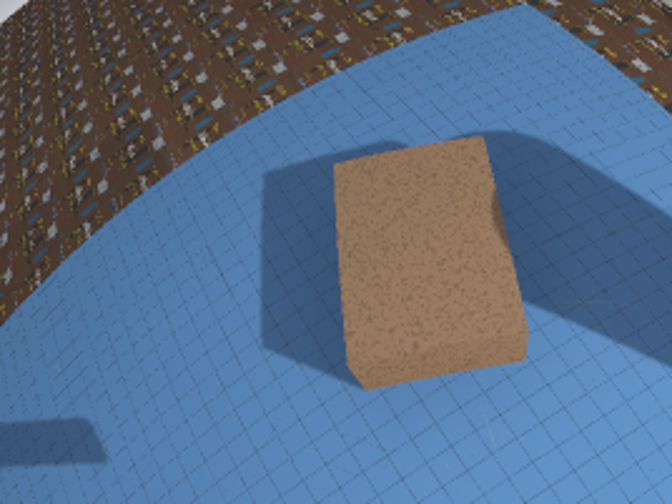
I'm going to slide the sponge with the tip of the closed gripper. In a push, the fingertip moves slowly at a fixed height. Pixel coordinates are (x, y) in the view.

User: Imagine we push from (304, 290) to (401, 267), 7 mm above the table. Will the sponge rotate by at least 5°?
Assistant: No.
